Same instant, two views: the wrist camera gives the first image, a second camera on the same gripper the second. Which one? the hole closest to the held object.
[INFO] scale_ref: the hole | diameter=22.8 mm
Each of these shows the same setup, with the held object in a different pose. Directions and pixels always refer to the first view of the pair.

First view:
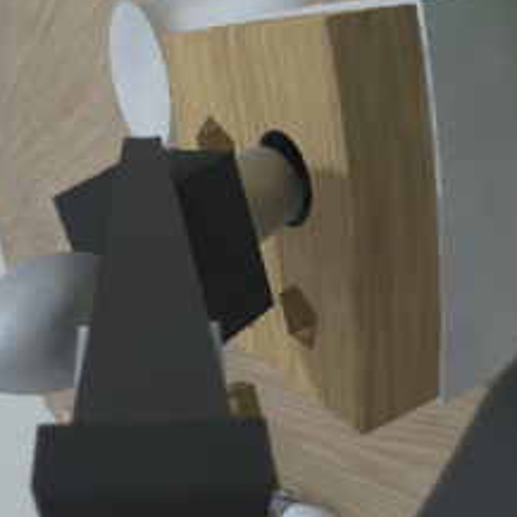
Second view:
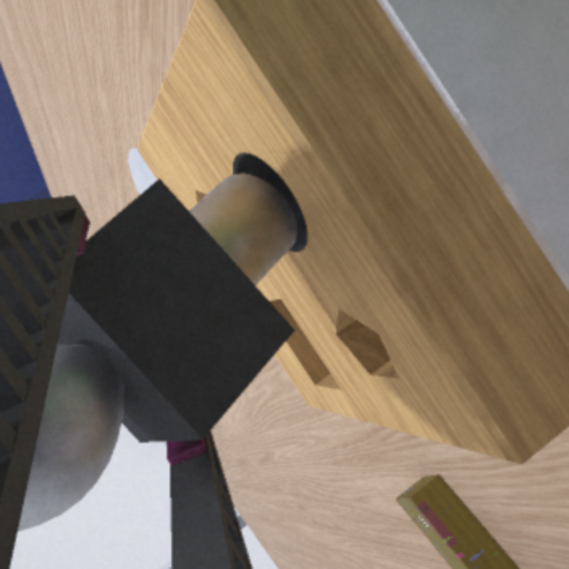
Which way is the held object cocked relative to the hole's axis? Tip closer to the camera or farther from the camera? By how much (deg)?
14° farther

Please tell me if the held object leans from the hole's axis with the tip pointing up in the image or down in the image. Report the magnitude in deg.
13° up

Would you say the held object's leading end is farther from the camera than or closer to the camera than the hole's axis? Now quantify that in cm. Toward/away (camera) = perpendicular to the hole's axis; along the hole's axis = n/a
0.01 cm farther
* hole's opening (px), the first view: (282, 179)
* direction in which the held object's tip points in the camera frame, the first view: [0.77, -0.42, 0.48]

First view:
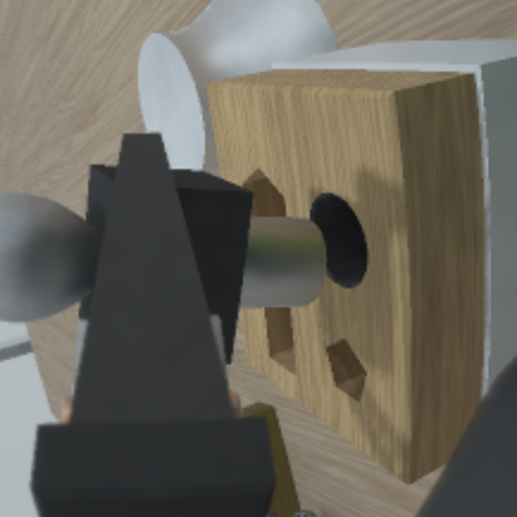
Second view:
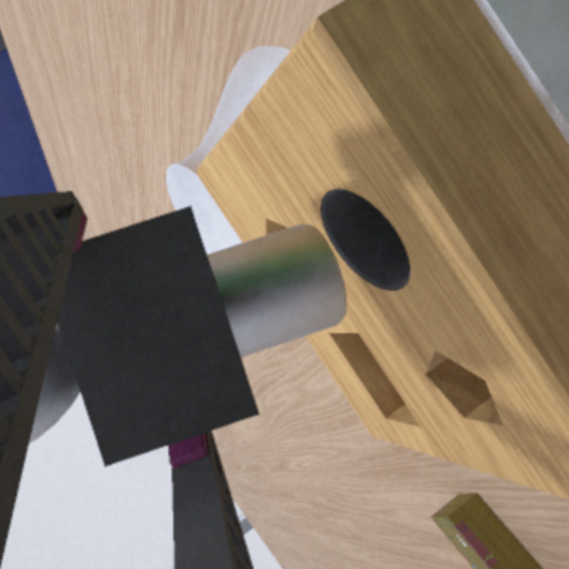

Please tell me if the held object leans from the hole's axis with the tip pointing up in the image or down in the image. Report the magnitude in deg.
17° down

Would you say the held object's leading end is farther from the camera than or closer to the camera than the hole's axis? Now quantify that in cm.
0.64 cm closer
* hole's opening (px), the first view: (337, 240)
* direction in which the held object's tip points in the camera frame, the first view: [0.98, 0.04, 0.21]

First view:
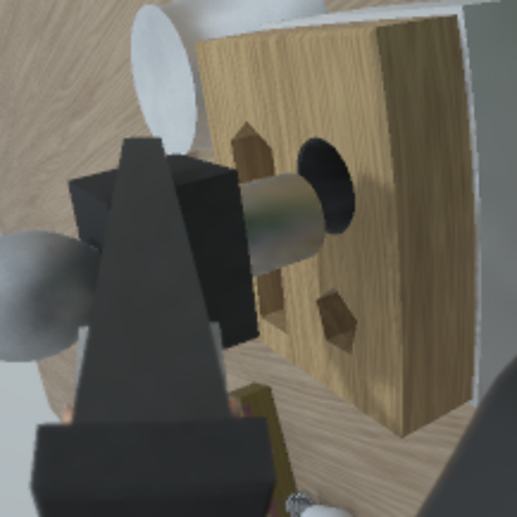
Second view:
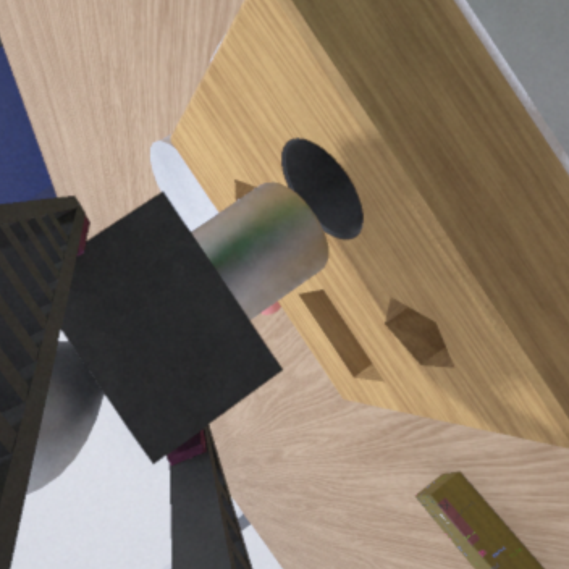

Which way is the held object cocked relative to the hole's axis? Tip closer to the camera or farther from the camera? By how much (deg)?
0°

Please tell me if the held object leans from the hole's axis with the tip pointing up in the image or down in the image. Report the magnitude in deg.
0°

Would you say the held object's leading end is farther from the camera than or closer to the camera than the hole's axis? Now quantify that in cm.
0.57 cm closer
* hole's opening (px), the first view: (324, 186)
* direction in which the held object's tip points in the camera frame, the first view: [0.94, -0.24, 0.26]

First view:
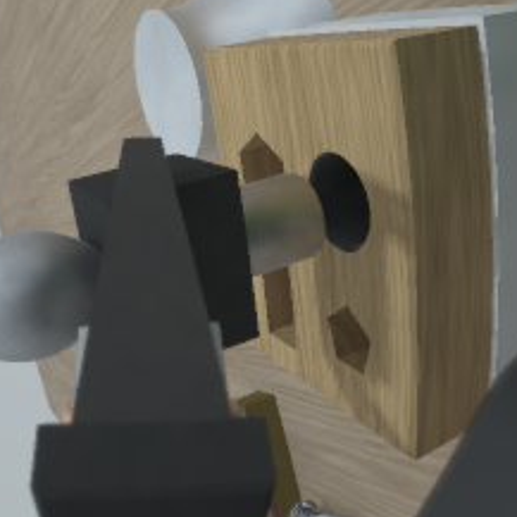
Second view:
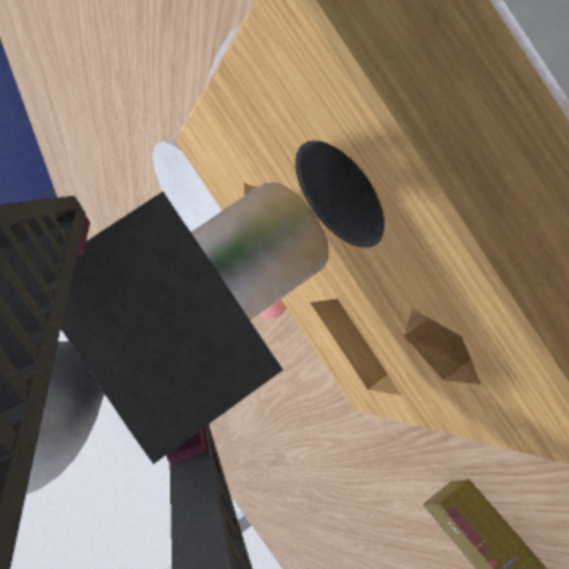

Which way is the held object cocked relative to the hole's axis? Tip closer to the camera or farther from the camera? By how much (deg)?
0°

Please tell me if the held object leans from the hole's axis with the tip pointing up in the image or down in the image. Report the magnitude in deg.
0°

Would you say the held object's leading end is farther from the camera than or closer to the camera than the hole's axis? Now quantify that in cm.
0.00 cm
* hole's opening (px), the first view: (337, 202)
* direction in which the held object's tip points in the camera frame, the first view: [0.94, -0.24, 0.26]

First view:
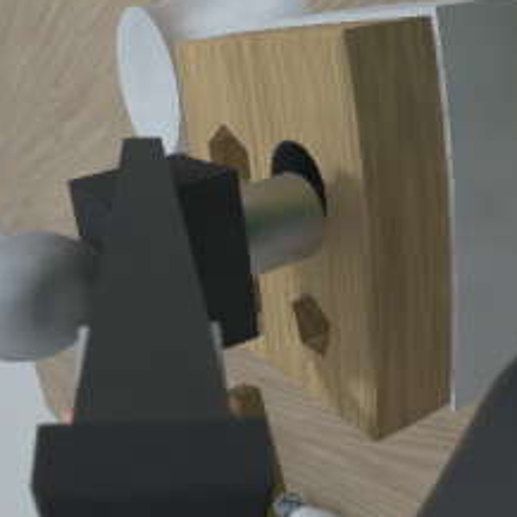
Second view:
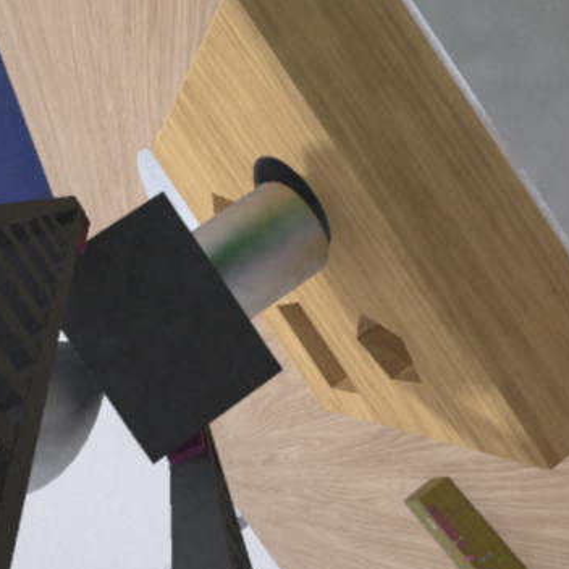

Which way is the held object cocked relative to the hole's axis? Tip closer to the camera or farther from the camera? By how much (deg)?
0°

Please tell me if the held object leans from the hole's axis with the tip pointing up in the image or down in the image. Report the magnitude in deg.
0°

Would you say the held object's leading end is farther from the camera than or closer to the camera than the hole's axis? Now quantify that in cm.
0.77 cm closer
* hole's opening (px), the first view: (297, 189)
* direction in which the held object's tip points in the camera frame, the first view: [0.94, -0.24, 0.26]
